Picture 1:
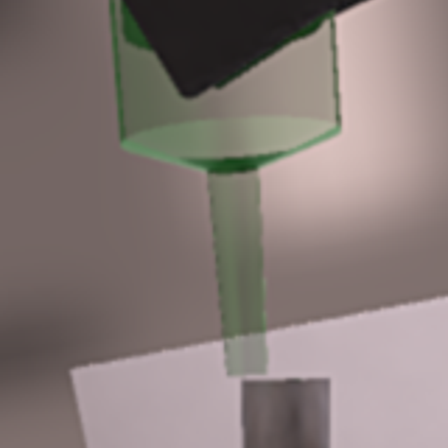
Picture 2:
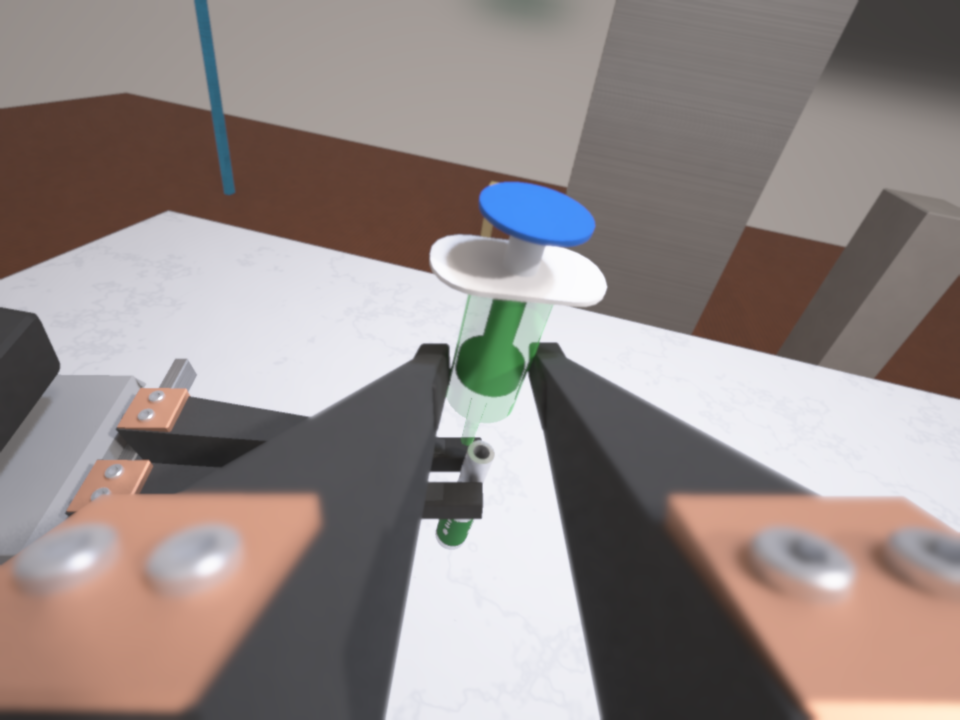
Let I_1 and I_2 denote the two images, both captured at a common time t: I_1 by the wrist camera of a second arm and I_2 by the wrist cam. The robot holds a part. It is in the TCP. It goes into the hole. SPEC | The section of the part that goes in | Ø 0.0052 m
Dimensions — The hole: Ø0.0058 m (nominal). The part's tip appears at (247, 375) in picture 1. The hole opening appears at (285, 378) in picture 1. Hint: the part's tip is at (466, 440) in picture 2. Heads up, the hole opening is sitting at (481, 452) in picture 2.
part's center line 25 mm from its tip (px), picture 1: (229, 119)
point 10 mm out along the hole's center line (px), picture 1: (283, 281)
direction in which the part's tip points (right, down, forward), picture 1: [0.07, 0.99, 0.12]
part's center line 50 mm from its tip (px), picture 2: (500, 329)
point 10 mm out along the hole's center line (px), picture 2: (487, 435)
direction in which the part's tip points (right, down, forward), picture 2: [-0.19, 0.71, 0.67]
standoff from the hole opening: 0.4 mm
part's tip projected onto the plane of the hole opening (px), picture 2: (466, 441)
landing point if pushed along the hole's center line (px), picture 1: (247, 380)
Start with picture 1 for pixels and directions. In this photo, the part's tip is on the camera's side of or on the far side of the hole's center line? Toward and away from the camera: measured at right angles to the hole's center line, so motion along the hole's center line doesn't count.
camera's side
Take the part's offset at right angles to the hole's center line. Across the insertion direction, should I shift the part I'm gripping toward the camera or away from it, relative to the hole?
I should shift it away from the camera.
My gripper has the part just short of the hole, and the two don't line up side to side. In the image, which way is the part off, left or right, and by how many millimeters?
Left, 3.8 mm
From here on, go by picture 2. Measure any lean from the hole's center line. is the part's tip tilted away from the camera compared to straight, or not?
no
